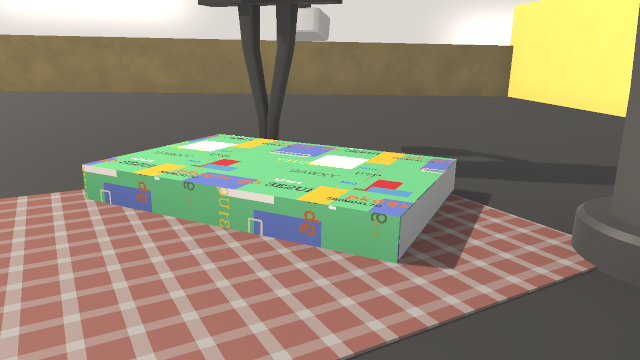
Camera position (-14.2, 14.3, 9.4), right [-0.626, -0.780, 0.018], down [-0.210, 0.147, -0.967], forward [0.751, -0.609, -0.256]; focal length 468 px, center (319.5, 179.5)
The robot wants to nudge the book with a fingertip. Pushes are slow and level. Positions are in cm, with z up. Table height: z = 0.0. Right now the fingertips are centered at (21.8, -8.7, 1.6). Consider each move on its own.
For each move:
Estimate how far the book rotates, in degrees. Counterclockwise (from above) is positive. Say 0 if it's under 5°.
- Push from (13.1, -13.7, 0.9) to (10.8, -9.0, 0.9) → -7
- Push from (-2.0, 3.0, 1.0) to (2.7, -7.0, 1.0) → 23
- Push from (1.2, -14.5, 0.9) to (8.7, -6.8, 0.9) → 0
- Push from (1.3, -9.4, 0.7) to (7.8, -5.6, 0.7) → 0
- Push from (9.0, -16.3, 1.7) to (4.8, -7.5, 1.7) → -24
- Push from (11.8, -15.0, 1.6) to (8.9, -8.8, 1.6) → -13
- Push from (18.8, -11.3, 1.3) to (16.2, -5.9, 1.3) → 8
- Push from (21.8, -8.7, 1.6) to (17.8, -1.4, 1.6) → 24
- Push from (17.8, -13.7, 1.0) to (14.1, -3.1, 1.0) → 13
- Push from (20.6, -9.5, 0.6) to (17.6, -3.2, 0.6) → 17
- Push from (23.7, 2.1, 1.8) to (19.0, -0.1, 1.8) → 0
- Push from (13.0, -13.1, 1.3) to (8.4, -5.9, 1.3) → -23
